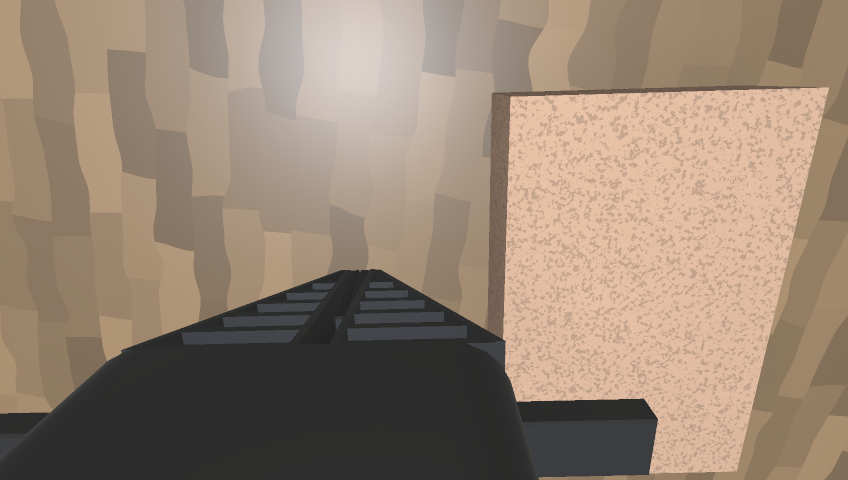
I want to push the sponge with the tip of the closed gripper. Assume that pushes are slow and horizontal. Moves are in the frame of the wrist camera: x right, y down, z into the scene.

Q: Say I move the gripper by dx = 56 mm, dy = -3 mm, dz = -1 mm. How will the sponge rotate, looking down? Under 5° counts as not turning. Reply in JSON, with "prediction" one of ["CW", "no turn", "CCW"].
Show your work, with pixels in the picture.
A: The push goes from (362, 293) to (559, 284).
In the picture, it goes mostly right.
The center of mass is at (616, 286). Projected to the push's height, it's at (613, 282).
The push's line passes through the center of mass.
Pushing right, through the center of mass, slides it with almost no turn.
Answer: {"prediction": "no turn"}
